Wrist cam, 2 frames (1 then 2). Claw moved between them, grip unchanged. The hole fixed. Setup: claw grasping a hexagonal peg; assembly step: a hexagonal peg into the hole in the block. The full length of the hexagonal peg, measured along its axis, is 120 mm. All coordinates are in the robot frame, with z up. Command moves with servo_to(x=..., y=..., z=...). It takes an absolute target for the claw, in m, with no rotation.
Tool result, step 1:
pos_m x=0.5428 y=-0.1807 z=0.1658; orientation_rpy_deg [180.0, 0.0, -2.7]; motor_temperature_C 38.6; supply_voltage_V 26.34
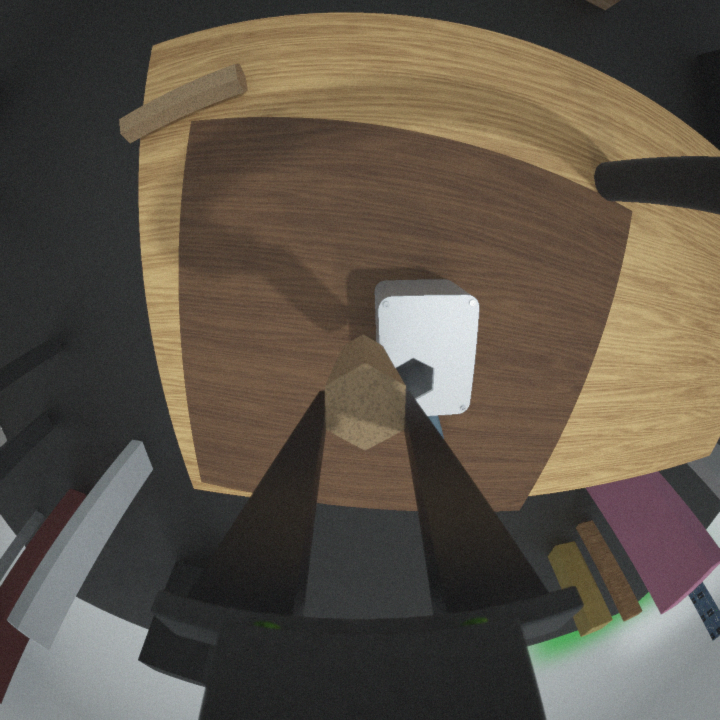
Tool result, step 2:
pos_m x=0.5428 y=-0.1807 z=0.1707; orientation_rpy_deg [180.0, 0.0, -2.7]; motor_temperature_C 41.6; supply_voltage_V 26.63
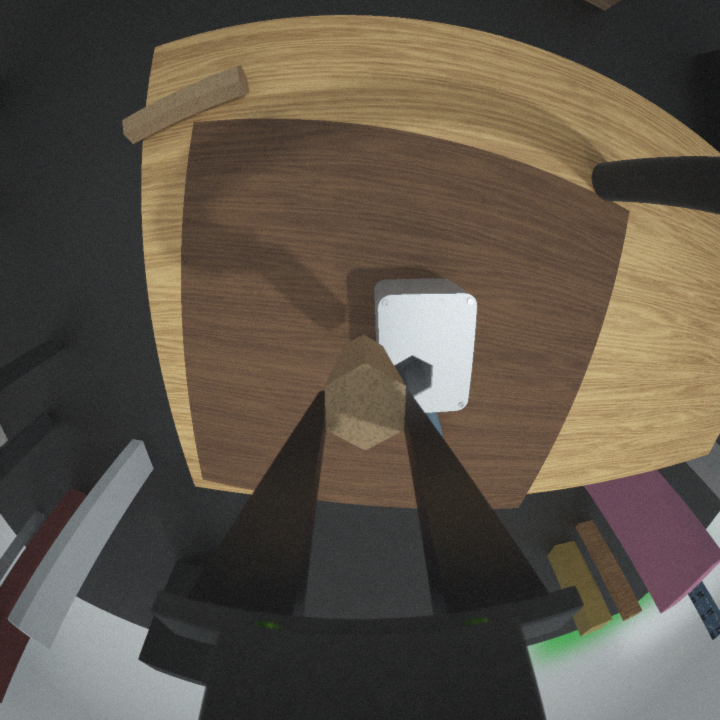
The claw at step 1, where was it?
x=0.5428 y=-0.1807 z=0.1658
